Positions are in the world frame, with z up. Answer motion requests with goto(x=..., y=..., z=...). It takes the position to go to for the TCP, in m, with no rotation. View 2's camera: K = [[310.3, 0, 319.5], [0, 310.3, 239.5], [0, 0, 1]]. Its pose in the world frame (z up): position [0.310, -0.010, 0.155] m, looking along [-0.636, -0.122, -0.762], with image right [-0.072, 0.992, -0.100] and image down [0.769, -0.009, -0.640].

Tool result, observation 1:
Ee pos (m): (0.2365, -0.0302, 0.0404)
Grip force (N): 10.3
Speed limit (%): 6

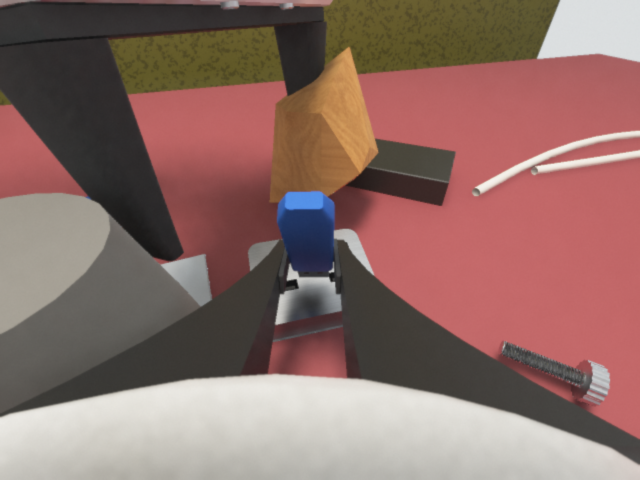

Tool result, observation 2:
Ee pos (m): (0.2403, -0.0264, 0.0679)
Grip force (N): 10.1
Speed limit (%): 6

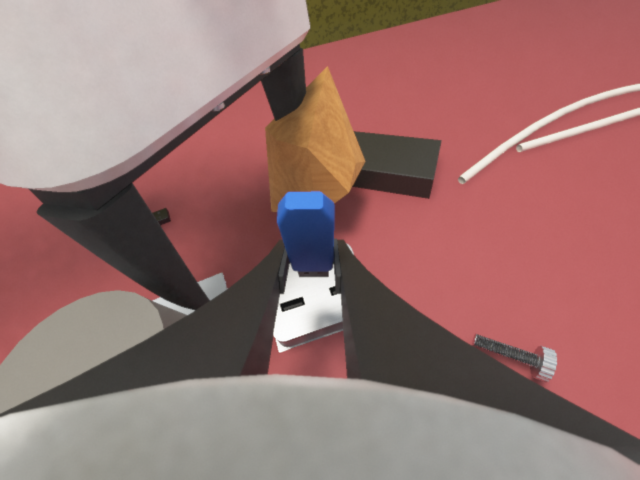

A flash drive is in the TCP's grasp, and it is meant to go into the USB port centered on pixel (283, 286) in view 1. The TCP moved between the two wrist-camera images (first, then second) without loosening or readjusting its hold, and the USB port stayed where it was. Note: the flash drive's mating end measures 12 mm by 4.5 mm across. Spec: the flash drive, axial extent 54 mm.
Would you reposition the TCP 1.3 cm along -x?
goto(x=0.2273, y=-0.0264, z=0.0679)
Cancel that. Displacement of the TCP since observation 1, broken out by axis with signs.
(0.0038, 0.0038, 0.0275)
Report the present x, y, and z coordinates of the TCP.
(0.2403, -0.0264, 0.0679)
